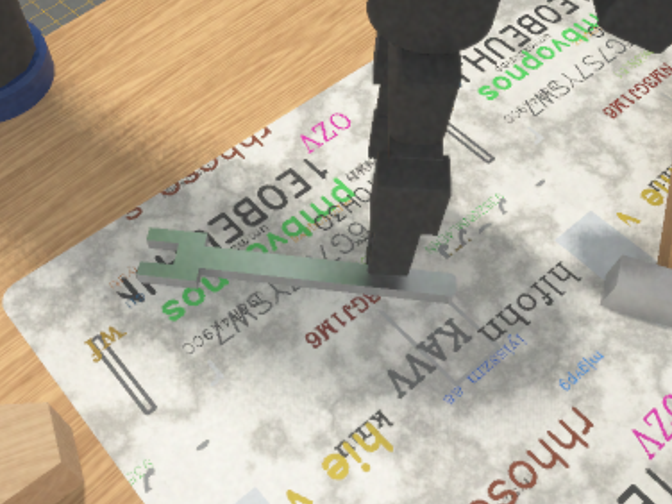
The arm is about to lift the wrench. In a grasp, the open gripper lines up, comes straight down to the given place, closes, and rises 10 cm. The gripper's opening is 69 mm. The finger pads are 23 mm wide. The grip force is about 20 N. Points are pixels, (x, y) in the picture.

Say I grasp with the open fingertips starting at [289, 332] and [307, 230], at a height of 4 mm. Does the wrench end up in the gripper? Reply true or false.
true
